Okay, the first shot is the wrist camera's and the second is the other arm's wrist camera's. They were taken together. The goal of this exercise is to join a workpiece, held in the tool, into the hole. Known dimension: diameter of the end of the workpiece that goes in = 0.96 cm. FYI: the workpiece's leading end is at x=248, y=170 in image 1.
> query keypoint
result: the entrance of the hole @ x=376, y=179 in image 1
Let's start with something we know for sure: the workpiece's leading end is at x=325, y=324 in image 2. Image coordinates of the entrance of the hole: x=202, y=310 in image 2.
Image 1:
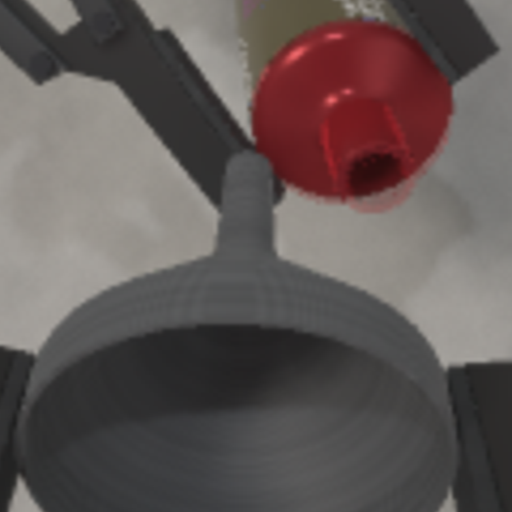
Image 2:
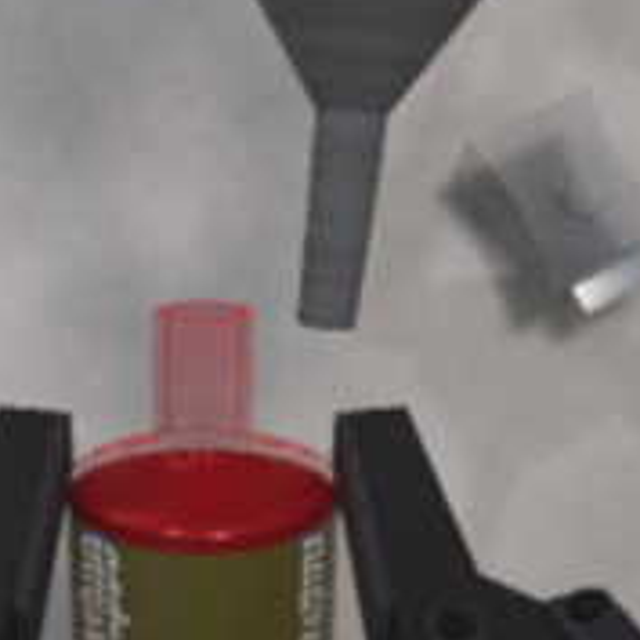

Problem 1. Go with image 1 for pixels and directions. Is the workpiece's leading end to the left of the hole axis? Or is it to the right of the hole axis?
left
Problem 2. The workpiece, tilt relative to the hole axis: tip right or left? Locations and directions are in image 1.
right
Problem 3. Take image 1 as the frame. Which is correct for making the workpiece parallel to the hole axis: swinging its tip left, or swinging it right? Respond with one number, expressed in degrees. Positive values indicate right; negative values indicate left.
-5.7
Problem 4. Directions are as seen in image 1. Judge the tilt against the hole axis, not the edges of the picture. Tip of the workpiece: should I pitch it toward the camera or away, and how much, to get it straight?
Away, 5.2°
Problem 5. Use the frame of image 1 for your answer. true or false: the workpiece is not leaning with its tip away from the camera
true
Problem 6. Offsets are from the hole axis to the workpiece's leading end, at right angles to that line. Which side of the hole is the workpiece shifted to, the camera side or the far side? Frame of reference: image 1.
The camera side, 8.6 mm.
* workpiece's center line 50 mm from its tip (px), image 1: x=240, y=369
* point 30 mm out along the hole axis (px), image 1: x=409, y=267
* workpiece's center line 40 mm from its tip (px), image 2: x=360, y=22
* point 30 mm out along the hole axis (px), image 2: x=202, y=108
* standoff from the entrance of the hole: 1.6 mm
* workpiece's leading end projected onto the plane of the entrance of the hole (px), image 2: x=325, y=336
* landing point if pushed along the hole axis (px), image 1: x=248, y=166
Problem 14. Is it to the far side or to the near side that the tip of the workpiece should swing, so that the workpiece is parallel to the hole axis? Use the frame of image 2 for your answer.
far side
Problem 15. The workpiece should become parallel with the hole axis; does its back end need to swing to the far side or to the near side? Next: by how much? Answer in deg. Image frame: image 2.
near side, 3.0°
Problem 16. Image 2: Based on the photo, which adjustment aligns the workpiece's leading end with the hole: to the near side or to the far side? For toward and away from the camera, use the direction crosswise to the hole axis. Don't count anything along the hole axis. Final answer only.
far side
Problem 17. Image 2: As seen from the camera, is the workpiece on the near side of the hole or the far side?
near
